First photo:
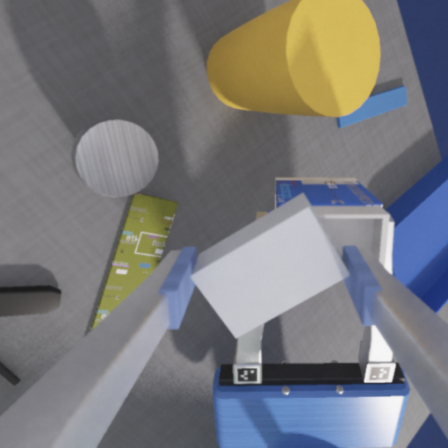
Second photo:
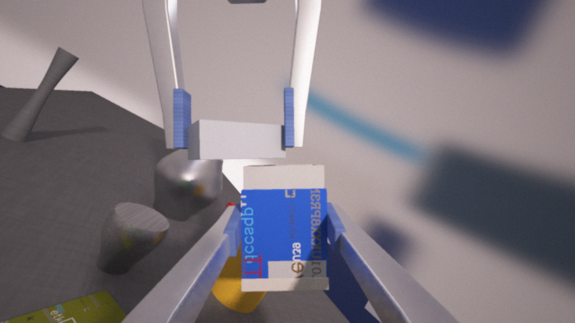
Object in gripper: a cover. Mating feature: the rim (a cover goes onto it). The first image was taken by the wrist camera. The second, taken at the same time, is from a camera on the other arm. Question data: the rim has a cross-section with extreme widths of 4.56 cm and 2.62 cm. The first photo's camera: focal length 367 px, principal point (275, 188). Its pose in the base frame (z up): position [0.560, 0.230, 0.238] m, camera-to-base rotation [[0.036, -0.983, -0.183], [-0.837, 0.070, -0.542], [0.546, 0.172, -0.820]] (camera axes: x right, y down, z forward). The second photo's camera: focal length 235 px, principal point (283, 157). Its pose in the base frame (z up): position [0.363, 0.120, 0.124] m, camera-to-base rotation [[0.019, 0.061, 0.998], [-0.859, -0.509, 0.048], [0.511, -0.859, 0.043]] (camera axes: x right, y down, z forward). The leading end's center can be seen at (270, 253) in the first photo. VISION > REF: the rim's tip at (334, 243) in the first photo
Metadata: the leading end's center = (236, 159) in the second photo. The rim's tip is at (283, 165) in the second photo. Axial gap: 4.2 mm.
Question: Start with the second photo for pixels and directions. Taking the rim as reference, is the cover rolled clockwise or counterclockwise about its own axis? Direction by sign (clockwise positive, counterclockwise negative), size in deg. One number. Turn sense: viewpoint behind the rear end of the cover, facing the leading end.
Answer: -32

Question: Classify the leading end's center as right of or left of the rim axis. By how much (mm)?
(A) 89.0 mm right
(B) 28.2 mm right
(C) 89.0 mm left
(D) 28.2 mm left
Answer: D

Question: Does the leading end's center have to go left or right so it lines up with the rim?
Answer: Right

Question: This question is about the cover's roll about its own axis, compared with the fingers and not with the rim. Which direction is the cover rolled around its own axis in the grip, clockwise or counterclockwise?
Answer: Counterclockwise

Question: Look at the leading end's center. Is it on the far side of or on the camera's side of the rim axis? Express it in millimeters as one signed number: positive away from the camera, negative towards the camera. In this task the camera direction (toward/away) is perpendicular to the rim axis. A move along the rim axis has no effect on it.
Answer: -0.1

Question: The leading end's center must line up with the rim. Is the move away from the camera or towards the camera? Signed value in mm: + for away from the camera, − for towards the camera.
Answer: 0.1

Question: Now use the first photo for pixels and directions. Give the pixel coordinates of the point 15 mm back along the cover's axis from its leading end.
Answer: (270, 269)

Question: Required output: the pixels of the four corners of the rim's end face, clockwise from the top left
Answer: (282, 214), (389, 214), (384, 271), (281, 271)

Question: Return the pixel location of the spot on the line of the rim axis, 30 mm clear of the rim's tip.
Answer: (350, 276)

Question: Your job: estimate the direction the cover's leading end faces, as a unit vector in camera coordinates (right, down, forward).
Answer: [-0.02, -0.25, 0.97]

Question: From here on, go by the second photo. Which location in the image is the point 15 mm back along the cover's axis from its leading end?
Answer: (236, 134)

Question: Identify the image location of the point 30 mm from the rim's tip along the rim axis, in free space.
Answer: (282, 116)

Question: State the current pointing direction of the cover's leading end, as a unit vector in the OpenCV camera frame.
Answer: [0.02, 1.00, 0.00]

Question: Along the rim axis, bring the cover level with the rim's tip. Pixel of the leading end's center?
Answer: (237, 166)

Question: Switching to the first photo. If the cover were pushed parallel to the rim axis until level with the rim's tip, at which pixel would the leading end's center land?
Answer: (270, 249)
